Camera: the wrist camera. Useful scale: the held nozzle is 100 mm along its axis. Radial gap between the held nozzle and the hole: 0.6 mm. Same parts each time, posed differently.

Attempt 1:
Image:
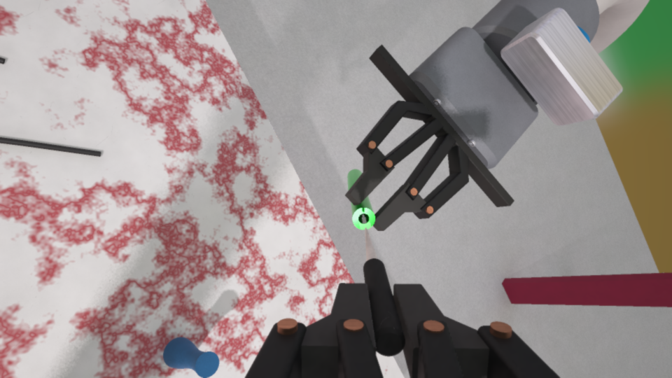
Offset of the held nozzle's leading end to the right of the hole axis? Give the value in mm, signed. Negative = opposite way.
0.0
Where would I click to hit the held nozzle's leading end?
(365, 228)
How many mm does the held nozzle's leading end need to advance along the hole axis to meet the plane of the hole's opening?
19.1 mm

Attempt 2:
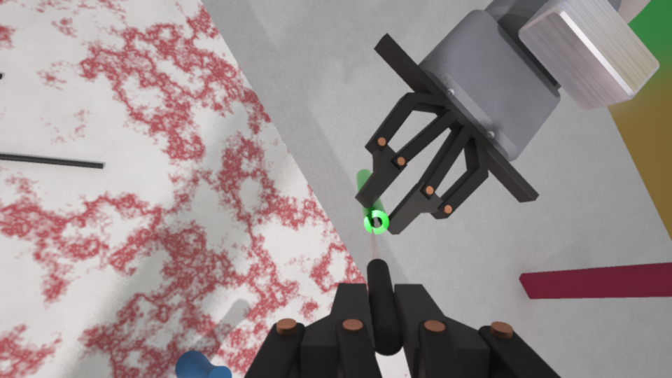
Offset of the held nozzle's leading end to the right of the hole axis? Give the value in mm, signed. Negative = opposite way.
-2.9
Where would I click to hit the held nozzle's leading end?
(372, 229)
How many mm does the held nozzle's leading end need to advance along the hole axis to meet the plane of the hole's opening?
2.4 mm

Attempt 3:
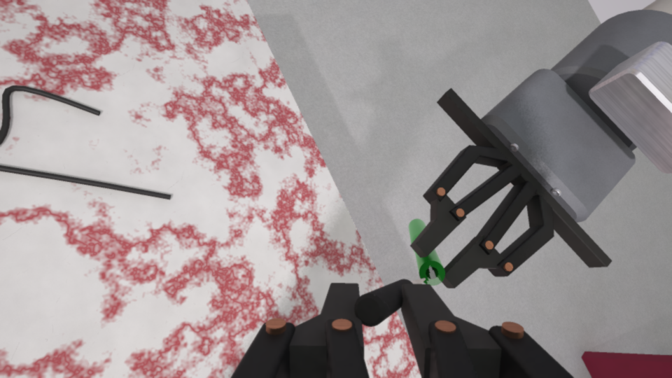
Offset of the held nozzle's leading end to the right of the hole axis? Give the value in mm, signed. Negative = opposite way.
-4.3
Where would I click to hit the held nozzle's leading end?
(424, 279)
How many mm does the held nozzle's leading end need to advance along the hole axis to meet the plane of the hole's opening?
2.6 mm
